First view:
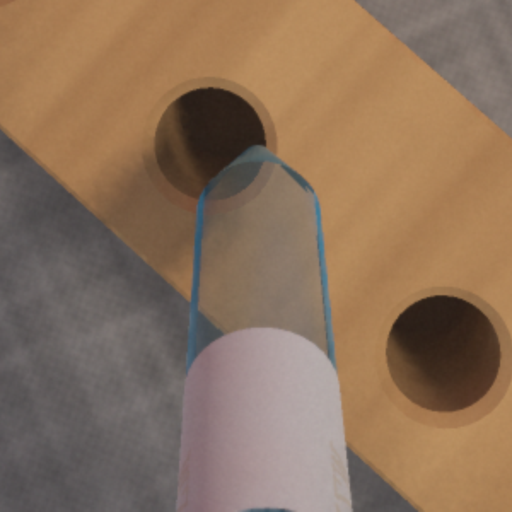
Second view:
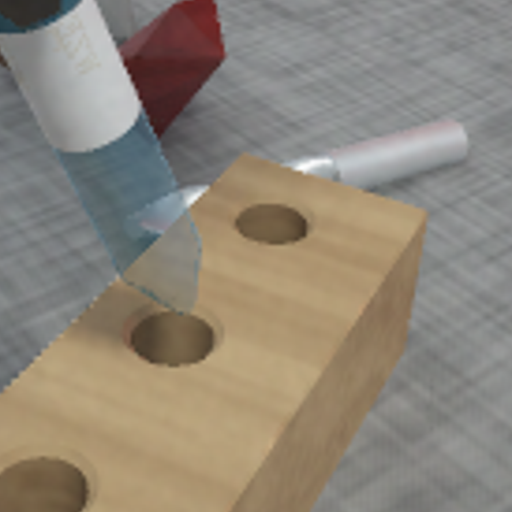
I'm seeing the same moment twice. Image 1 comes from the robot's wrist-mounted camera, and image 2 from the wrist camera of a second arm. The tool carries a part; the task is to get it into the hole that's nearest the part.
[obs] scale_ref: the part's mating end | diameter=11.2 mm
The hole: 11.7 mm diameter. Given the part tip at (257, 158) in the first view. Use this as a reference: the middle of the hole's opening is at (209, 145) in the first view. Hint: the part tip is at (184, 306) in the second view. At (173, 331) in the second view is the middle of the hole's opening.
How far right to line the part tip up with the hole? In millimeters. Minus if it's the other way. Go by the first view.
-5.3
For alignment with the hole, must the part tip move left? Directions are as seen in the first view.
Yes
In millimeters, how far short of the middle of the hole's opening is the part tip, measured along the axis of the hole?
8.8 mm
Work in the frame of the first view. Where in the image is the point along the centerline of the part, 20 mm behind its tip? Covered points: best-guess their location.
(259, 284)
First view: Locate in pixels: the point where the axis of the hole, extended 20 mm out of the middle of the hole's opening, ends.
(193, 180)
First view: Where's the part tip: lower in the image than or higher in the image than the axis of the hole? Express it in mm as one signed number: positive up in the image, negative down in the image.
0.2
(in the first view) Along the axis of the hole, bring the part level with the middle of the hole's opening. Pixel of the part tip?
(260, 144)
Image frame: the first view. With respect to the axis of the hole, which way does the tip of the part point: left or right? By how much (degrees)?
2 degrees left
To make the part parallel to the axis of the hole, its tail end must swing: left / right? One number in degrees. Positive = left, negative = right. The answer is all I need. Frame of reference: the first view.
2
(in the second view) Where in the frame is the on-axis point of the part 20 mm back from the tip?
(132, 199)
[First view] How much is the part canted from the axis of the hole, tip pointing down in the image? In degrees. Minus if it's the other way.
-21
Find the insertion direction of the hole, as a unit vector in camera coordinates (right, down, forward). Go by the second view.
[-0.09, 0.85, 0.53]
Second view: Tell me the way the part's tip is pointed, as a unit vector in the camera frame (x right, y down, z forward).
[0.25, 0.74, 0.63]
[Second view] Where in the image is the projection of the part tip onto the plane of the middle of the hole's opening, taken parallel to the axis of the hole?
(182, 356)
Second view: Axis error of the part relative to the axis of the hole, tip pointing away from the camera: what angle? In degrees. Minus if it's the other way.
7
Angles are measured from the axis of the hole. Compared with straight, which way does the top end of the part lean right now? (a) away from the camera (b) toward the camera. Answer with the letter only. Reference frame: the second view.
b
